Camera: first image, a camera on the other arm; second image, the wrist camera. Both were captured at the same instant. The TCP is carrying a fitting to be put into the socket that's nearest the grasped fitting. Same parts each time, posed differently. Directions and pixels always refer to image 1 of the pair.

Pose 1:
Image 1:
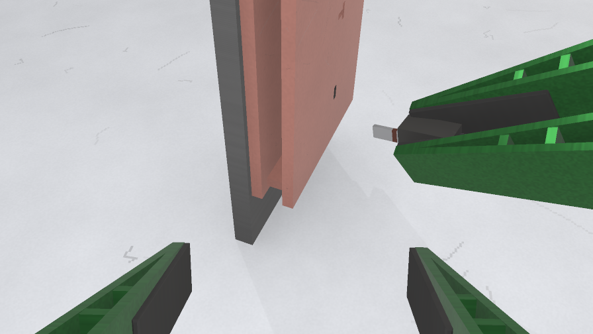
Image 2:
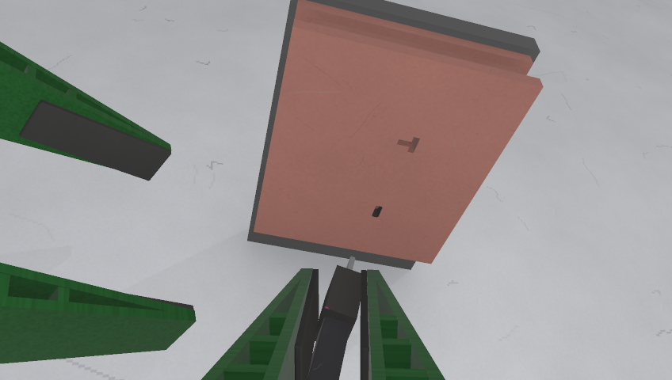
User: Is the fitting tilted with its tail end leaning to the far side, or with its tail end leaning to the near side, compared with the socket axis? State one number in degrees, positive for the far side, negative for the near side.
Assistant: -17

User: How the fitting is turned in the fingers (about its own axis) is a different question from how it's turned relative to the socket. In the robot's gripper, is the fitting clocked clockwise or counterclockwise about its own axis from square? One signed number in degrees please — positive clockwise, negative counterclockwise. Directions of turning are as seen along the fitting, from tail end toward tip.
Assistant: +17

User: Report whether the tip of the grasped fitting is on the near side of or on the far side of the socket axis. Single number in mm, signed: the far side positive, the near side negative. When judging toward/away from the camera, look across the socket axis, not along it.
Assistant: -1
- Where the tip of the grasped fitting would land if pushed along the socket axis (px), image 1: (327, 118)
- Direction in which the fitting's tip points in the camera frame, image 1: [-0.81, -0.23, 0.53]

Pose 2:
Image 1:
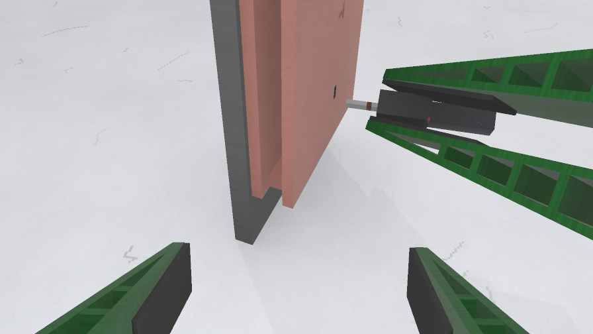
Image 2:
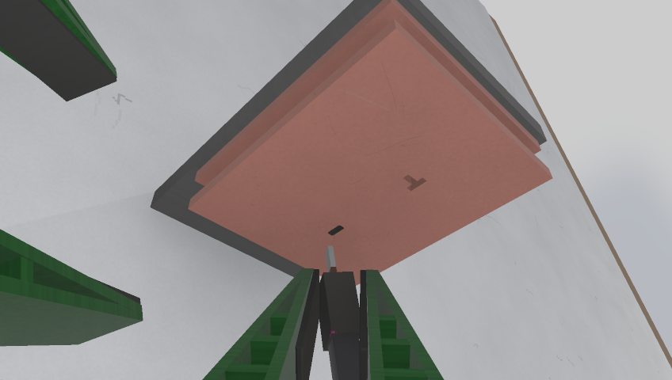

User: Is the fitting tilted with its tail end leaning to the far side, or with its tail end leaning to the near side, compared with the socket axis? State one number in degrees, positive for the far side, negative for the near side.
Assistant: +7

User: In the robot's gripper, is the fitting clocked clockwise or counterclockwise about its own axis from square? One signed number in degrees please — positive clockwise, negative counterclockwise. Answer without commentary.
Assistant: +13

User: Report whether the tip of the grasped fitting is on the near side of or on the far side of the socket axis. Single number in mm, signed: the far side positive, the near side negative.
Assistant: +3
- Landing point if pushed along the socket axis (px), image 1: (335, 100)
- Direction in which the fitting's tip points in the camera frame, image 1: [-0.97, -0.15, 0.17]
